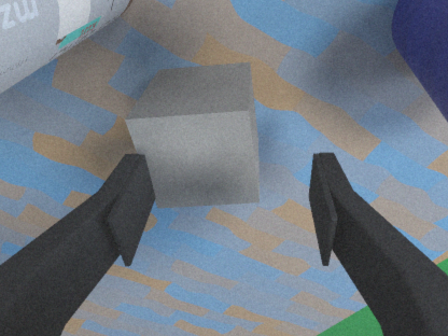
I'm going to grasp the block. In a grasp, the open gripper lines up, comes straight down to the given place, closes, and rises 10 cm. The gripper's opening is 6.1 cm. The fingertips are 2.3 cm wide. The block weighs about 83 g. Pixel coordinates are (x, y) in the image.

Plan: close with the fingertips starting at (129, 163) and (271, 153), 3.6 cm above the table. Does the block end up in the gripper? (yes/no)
yes
